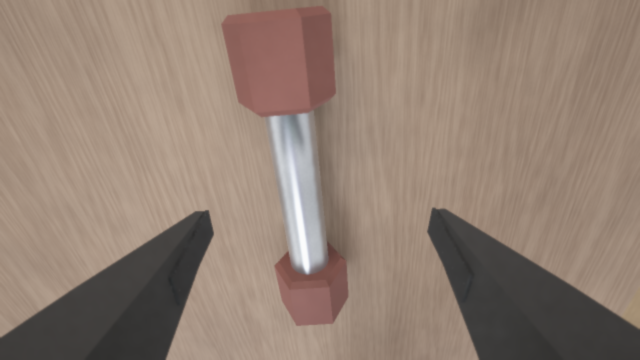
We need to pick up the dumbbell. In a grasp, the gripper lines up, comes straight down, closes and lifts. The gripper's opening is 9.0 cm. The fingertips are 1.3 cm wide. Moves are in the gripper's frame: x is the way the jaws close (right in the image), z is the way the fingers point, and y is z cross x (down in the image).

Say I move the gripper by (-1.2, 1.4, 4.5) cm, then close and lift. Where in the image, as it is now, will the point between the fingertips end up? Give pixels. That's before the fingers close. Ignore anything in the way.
(299, 192)

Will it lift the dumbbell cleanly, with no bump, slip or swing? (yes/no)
yes
